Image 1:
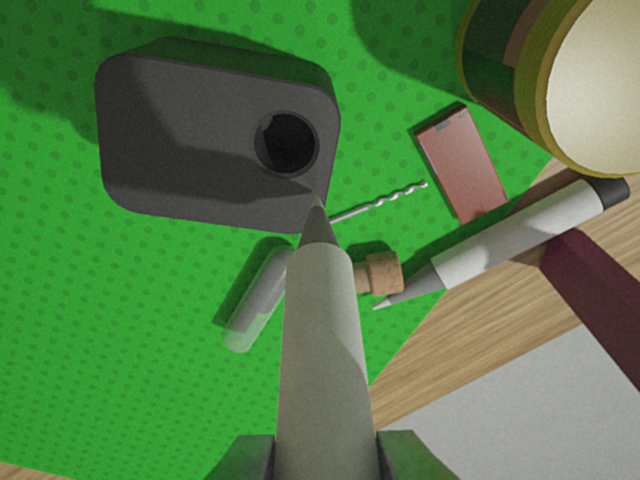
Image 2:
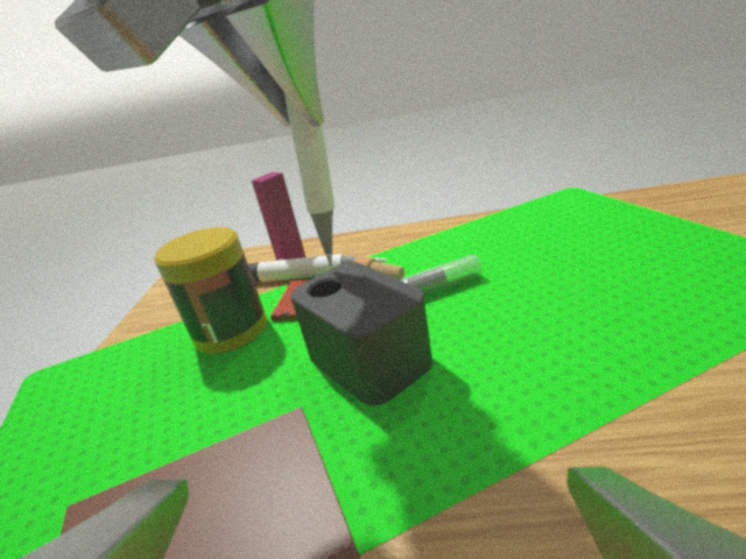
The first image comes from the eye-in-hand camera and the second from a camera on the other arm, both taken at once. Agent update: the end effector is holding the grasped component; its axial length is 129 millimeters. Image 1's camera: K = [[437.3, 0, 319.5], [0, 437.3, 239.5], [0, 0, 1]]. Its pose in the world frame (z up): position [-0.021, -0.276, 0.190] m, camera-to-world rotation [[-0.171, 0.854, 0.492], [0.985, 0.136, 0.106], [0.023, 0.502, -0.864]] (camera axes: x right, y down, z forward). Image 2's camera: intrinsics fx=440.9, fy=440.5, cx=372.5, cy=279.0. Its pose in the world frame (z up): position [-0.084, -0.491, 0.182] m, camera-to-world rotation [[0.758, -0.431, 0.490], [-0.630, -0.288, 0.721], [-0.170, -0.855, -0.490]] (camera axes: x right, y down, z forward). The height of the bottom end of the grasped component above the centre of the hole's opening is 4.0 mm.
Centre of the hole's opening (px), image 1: (284, 146)
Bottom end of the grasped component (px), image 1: (316, 197)
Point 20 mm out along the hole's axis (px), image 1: (281, 167)
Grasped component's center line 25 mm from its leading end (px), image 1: (318, 239)
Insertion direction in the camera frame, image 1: [-0.02, -0.50, 0.86]
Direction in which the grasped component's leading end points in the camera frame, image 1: [-0.02, -0.57, 0.82]
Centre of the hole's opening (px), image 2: (325, 287)
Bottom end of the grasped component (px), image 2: (330, 266)
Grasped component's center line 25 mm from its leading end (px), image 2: (324, 230)
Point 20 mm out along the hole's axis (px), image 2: (317, 259)
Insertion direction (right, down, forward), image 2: [0.17, 0.86, 0.49]
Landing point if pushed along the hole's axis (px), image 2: (332, 271)
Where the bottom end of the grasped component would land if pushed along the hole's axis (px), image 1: (316, 193)
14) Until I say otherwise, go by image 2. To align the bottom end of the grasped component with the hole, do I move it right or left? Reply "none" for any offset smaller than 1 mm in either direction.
Left
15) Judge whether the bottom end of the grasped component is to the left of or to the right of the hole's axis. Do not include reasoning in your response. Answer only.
Right
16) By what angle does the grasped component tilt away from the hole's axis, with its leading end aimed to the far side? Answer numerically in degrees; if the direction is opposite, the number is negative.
-3.0
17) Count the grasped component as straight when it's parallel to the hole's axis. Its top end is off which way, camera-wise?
Away from the camera.
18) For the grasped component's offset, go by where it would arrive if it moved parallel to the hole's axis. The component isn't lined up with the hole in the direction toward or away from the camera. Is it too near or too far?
Too far
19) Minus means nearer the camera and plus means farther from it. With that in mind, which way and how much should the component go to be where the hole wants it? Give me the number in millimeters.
-18.7 mm
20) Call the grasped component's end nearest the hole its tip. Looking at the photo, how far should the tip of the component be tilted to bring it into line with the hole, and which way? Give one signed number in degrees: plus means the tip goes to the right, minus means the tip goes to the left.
3.8°
